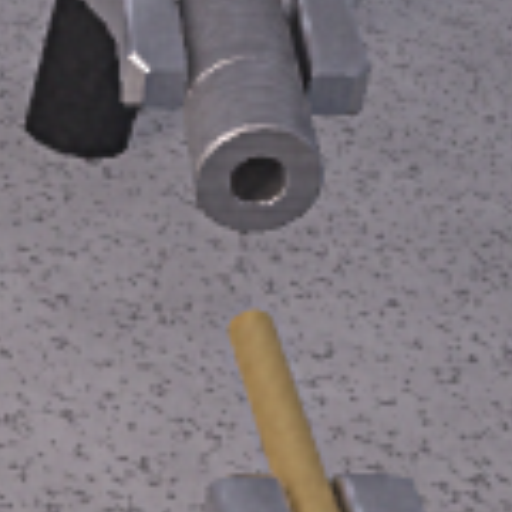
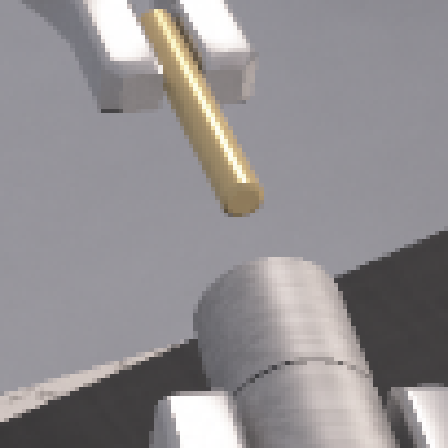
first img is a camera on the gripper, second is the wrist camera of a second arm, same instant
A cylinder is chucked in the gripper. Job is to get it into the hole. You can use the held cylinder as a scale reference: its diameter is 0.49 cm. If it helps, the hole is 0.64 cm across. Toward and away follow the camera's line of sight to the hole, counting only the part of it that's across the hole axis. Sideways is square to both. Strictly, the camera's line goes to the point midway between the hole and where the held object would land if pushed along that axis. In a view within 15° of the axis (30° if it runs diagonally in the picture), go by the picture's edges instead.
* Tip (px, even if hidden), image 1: [249, 324]
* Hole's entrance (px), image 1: [258, 181]
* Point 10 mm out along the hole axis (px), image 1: [267, 228]
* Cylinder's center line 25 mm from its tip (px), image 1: [300, 480]
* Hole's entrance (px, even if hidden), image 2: [266, 311]
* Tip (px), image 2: [244, 203]
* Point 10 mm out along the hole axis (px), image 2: [246, 252]
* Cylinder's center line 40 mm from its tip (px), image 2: [153, 26]
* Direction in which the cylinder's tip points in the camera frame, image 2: [0.10, 0.64, -0.76]
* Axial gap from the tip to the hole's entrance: 0.0236 m
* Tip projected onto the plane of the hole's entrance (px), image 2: [289, 336]
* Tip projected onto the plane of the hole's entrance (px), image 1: [229, 205]
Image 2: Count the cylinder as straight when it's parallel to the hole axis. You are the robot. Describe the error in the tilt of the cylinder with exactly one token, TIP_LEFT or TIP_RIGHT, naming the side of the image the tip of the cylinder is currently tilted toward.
TIP_RIGHT
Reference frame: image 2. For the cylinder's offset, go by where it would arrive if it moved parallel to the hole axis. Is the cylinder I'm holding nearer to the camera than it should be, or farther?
It's farther than it should be.
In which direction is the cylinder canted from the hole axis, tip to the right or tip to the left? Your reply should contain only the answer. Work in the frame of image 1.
Left
